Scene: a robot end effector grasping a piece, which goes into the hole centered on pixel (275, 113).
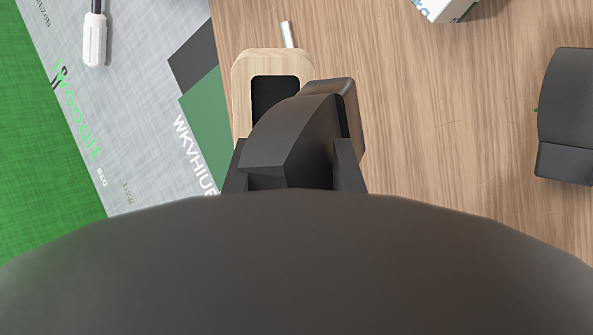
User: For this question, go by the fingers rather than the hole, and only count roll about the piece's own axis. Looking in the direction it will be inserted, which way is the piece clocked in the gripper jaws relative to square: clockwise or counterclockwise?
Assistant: Counterclockwise
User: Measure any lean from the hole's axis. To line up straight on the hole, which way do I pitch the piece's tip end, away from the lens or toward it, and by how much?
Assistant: Away from the lens, 5°
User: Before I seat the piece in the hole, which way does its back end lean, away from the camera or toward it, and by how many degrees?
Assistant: Away from the camera, by 5 degrees.
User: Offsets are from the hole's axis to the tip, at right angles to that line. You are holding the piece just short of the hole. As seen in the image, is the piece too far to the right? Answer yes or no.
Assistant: Yes
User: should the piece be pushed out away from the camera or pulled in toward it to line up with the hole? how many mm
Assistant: pushed out away from the camera, 1 mm
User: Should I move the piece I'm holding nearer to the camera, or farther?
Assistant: I should move it farther.
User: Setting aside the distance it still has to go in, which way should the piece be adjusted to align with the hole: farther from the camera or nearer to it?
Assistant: Farther
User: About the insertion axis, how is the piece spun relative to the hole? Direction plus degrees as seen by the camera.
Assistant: CCW 11°
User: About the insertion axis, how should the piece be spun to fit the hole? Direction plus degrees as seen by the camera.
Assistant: CW 11°
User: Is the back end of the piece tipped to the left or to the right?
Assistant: left
